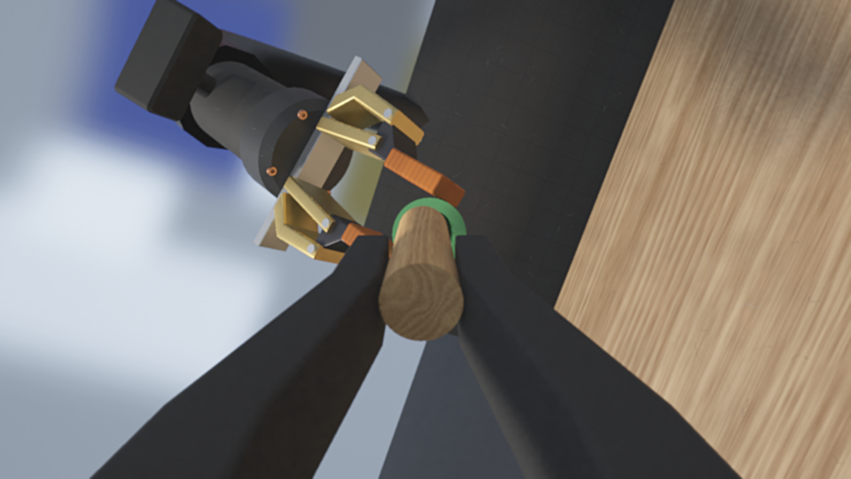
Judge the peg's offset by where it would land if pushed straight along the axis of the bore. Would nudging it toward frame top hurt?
Yes
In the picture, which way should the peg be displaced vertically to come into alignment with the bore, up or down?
Down
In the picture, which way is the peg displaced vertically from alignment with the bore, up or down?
Up
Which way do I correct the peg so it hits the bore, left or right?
right
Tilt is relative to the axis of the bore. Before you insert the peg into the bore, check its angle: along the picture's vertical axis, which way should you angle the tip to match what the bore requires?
Down
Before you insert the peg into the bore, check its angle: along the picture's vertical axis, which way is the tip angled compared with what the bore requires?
Up
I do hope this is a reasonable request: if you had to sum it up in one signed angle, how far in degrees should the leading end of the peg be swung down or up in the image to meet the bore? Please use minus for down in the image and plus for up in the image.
-9°
